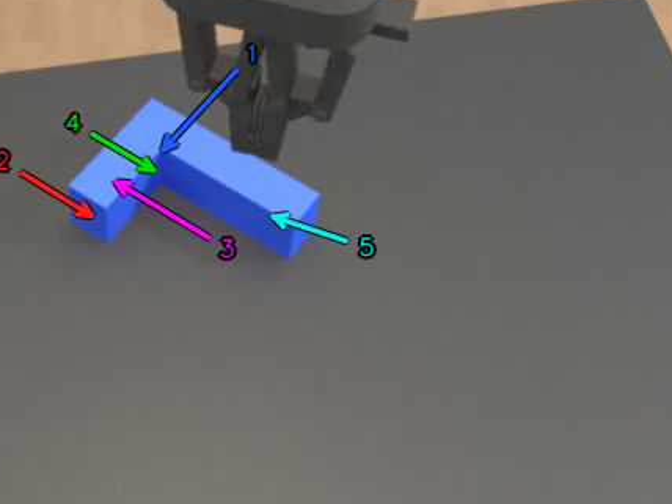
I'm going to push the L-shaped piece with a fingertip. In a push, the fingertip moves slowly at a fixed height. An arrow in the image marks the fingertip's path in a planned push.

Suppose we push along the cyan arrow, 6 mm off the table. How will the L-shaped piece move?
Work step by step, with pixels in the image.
The push goes from (345, 240) to (273, 216).
In the image, it goes mostly left.
The center of mass is at (187, 180). Projected to the push's height, it's at (187, 189).
The push's line passes through the center of mass.
Pushing left, through the center of mass, slides it with almost no turn.
Answer: It slides along with almost no turn.
